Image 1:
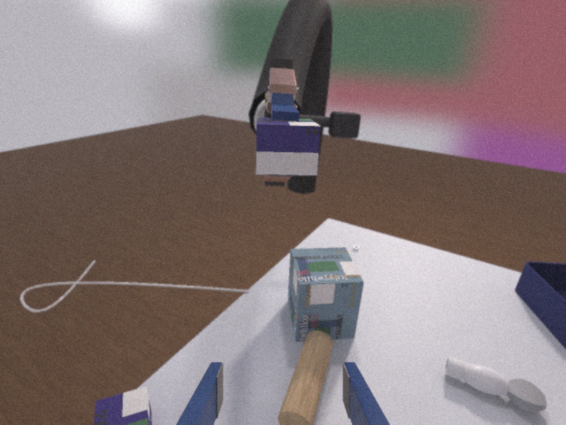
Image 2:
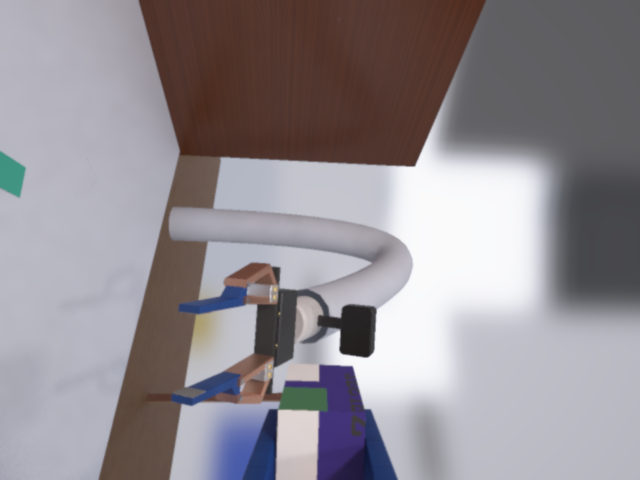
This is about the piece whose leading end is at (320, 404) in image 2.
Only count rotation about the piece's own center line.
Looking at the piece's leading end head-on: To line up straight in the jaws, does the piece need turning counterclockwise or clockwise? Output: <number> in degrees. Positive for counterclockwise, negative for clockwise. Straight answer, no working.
-2
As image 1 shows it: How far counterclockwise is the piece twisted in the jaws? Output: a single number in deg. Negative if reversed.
+2
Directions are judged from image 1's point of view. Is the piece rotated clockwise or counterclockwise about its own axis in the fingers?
Counterclockwise
